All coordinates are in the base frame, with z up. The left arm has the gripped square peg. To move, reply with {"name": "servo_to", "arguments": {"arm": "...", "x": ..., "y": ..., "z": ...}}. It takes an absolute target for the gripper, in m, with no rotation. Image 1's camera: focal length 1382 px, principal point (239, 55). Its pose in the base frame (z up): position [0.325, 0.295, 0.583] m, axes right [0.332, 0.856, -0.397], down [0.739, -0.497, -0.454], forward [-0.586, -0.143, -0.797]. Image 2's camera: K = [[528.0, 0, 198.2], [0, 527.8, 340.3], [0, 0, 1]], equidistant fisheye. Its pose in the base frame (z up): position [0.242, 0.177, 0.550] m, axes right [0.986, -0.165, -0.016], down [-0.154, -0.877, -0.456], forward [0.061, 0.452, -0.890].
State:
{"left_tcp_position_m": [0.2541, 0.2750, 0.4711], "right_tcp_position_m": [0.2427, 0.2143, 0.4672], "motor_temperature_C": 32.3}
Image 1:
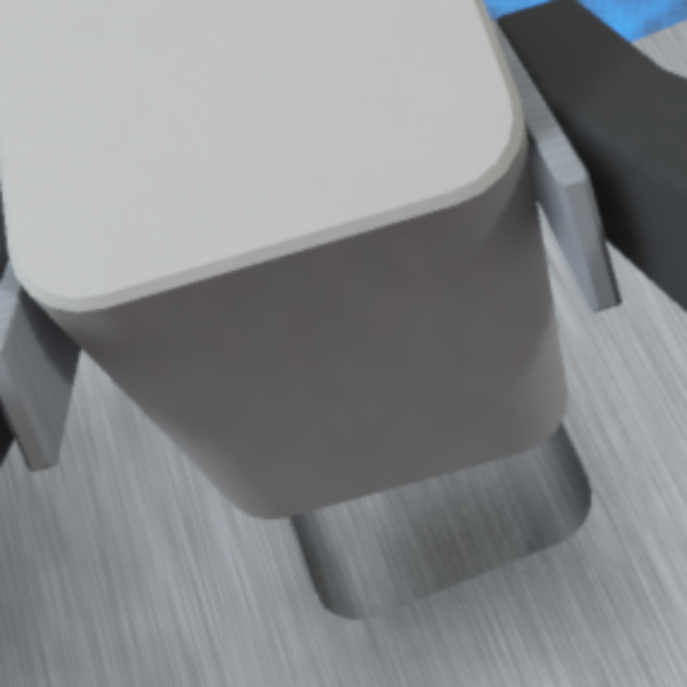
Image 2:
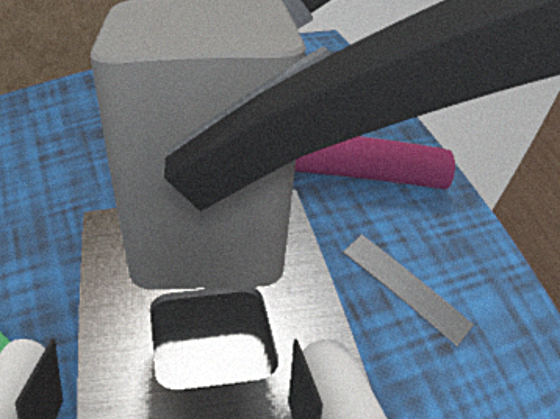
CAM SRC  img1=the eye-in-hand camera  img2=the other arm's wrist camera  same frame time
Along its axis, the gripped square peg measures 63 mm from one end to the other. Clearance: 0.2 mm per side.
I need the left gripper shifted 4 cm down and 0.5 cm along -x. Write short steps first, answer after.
Now at [0.2541, 0.2750, 0.4711]
Move by [-0.0050, 0.0000, -0.0400]
x: 0.2541 - 0.0050 = 0.2491
y: 0.2750 + 0.0000 = 0.2750
z: 0.4711 - 0.0400 = 0.4311
Answer: {"name": "servo_to", "arguments": {"arm": "left", "x": 0.2491, "y": 0.2750, "z": 0.4311}}

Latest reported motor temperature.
32.3 C

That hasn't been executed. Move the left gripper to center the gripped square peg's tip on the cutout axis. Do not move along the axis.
{"name": "servo_to", "arguments": {"arm": "left", "x": 0.2550, "y": 0.2743, "z": 0.4712}}
